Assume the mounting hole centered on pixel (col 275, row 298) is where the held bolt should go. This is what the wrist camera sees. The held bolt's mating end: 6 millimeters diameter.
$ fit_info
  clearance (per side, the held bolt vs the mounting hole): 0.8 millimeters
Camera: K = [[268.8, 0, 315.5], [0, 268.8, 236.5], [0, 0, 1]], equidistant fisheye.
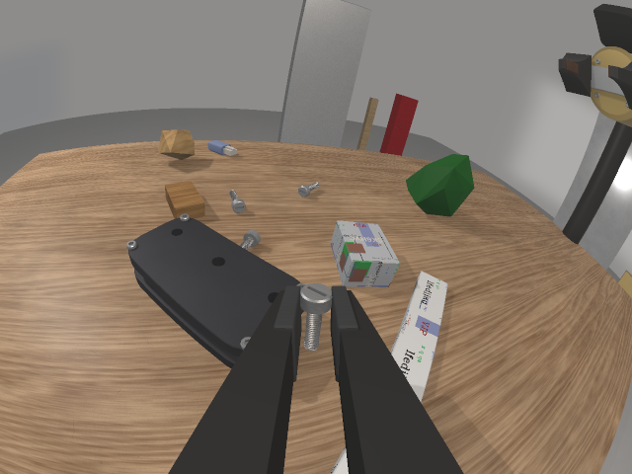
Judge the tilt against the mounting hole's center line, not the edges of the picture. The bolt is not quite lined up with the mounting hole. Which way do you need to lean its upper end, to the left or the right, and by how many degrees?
To the right, 7°

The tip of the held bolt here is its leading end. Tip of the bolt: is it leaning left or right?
Right.

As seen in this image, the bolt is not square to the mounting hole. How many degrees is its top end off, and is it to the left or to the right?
7 degrees, to the left

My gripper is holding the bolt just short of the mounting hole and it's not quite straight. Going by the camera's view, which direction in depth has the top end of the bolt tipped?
Away from the camera

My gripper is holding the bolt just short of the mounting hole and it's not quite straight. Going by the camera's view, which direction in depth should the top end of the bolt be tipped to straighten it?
Toward the camera

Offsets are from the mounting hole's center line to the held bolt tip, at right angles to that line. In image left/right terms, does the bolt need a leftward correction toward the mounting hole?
Yes

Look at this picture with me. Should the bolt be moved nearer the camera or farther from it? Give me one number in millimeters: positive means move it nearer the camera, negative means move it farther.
-24 mm
